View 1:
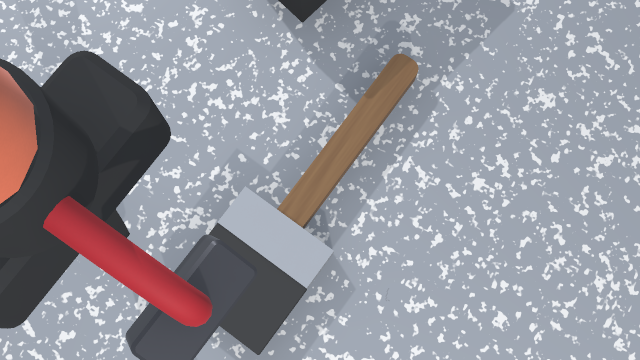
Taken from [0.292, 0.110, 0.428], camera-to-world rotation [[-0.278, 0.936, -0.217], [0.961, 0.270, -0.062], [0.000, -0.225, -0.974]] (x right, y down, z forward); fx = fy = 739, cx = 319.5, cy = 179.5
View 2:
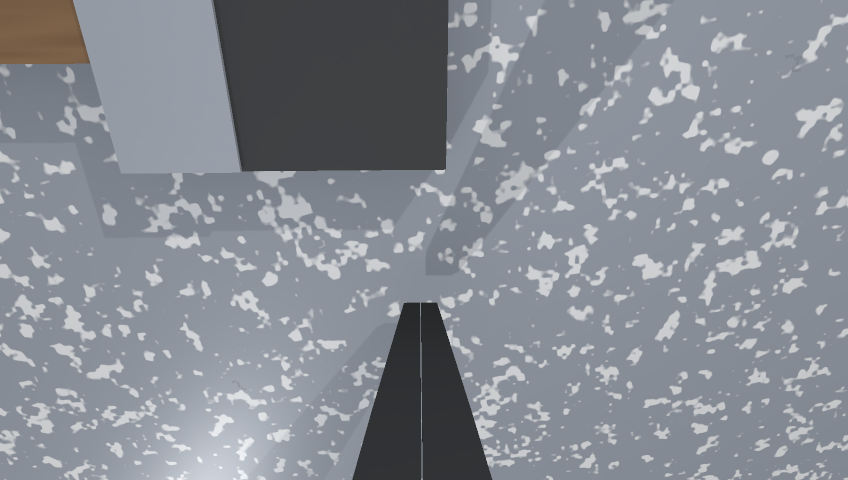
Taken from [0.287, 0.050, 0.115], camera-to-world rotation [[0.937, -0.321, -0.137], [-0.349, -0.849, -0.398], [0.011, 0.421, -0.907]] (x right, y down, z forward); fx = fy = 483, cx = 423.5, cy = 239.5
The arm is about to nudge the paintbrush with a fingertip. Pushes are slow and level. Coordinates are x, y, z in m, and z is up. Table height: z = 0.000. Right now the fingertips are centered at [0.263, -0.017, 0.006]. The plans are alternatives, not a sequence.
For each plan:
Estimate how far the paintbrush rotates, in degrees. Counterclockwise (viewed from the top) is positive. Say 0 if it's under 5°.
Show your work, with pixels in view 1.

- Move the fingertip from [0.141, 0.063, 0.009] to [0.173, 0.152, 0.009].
Center of mass: [288, 221]
Path: [314, 79] to [445, 170]
Looking along the push, its line passes 0.078 m left of the center of mass.
Pushing on the left turns it clockwise.
Answer: -32

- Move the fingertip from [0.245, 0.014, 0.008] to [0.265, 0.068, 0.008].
Center of mass: [288, 221]
Path: [183, 222] to [262, 281]
Looking along the push, its line passes 0.036 m right of the center of mass.
Pushing on the right turns it counterclockwise.
Answer: 19

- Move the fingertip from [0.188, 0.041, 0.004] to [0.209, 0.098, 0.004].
Center of mass: [288, 221]
Path: [258, 145] to [340, 204]
Looking along the push, its line passes 0.026 m left of the center of mass.
Pushing on the left turns it clockwise.
Answer: -21

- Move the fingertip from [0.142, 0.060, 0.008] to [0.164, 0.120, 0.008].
Center of mass: [288, 221]
Path: [309, 80] to [396, 140]
Looking along the push, its line passes 0.076 m left of the center of mass.
Pushing on the left turns it clockwise.
Answer: -18

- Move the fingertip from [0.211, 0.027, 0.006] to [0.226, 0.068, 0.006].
Center of mass: [288, 221]
Path: [223, 173] to [282, 216]
The line of the push goes through the center of mass.
That leaves almost no lever to turn it.
Answer: 0

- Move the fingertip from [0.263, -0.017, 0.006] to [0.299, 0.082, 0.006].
Center of mass: [288, 221]
Path: [121, 237] to [267, 348]
Looking along the push, its line passes 0.064 m right of the center of mass.
Pushing on the right turns it counterclockwise.
Answer: 32
